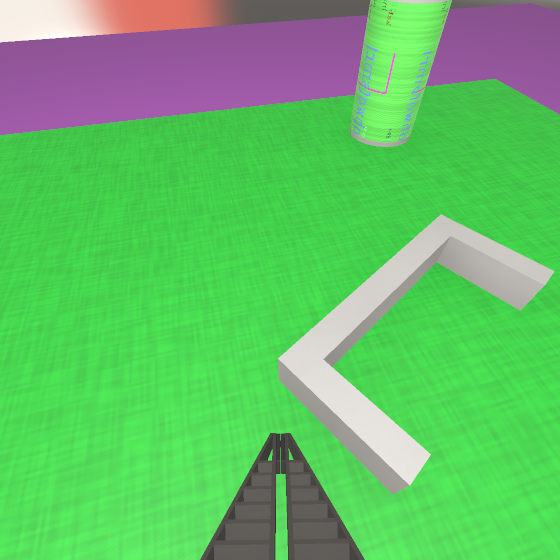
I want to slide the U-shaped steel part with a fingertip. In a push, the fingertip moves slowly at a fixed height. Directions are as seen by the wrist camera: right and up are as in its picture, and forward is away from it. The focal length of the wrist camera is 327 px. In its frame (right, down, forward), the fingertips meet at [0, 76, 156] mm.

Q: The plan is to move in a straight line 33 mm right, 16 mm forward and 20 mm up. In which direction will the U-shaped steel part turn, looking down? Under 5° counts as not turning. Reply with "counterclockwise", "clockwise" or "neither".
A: neither
